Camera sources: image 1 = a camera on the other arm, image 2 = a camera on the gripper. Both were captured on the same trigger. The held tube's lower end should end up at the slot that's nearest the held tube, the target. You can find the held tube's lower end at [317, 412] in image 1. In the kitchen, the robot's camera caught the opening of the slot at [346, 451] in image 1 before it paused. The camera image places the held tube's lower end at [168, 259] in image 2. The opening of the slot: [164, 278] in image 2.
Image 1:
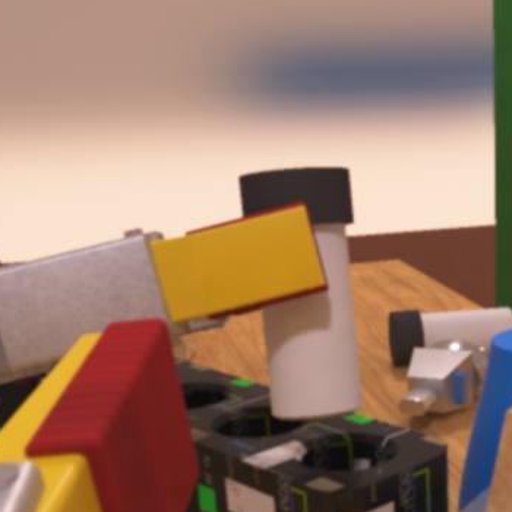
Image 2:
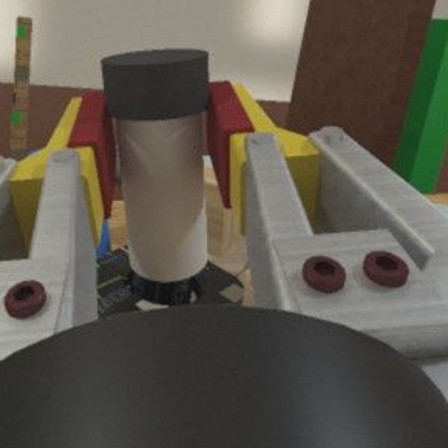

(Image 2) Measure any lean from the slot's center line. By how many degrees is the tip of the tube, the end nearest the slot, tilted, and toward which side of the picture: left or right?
10° to the right
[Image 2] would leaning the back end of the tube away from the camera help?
yes
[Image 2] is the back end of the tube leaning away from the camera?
no
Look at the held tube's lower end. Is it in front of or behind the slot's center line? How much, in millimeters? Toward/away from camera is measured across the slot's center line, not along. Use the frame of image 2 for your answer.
7.4 mm in front
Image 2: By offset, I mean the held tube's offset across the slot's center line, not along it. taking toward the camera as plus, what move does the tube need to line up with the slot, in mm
-7.4 mm
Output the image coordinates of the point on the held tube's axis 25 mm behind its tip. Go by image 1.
[309, 324]
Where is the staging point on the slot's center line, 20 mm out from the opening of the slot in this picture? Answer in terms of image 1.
[342, 384]
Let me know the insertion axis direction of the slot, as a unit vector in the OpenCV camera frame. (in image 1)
[0.02, 0.95, 0.30]
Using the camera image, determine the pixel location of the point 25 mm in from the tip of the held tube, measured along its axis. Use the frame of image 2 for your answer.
[163, 190]
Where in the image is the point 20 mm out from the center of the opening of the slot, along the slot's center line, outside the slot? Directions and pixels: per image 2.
[171, 226]
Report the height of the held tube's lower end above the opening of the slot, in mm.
11.9
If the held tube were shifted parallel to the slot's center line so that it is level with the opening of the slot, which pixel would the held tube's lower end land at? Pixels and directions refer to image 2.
[164, 291]
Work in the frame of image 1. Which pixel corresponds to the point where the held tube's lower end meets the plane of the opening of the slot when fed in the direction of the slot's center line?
[320, 451]
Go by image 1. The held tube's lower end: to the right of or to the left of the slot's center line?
left
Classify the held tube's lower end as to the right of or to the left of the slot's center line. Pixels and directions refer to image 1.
left
